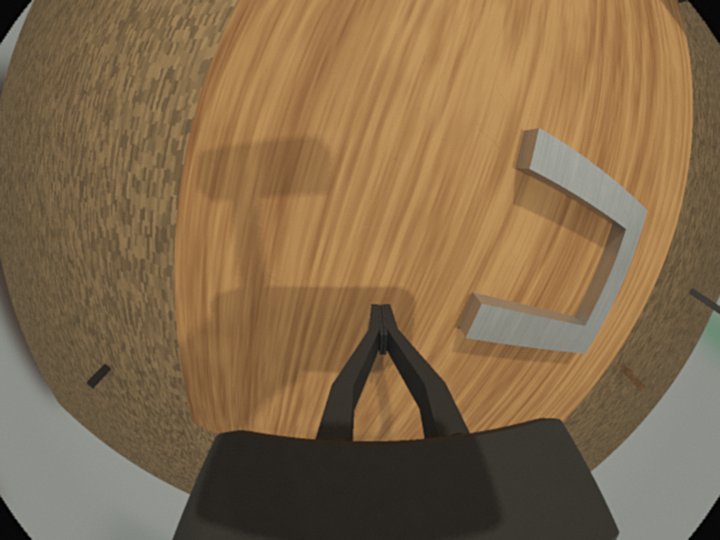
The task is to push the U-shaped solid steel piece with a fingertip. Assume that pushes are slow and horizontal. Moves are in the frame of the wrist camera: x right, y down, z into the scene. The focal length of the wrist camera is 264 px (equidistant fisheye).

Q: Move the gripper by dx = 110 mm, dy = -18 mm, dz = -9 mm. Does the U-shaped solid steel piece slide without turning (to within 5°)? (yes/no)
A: yes

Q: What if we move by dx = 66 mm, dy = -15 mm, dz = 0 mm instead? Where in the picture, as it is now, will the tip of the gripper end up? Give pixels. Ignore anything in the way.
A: (472, 290)
